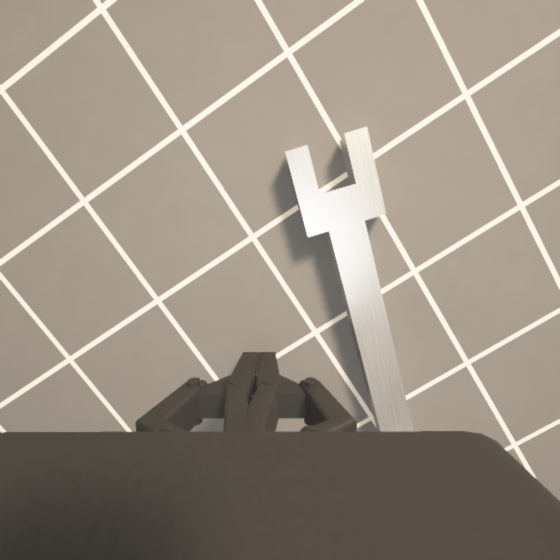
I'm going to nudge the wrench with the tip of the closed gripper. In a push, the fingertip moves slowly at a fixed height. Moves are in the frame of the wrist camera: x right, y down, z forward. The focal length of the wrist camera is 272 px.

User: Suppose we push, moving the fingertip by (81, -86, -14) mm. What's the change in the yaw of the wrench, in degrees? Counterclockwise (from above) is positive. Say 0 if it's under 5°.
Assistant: -31

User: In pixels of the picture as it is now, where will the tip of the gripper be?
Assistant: (445, 170)
